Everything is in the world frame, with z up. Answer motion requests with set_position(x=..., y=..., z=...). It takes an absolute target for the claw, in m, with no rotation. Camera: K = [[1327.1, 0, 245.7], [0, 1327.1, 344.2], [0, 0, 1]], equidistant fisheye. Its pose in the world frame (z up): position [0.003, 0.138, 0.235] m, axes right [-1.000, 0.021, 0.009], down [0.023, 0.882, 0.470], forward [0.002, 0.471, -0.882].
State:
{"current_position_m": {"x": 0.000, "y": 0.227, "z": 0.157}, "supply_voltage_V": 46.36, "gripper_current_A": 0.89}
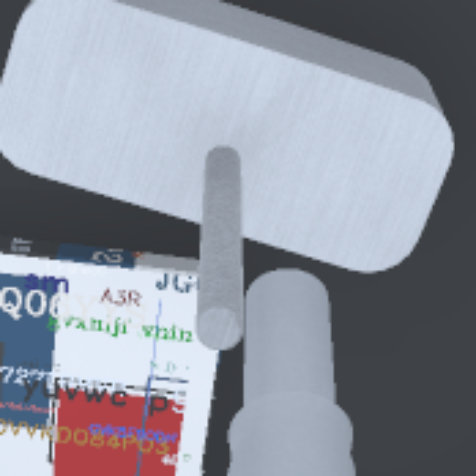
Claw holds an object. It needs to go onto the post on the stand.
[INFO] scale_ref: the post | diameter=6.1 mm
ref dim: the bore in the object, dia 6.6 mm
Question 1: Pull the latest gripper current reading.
0.89 A
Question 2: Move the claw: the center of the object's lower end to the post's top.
set_position(x=0.009, y=0.232, z=0.155)
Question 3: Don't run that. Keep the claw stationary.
set_position(x=0.000, y=0.227, z=0.157)
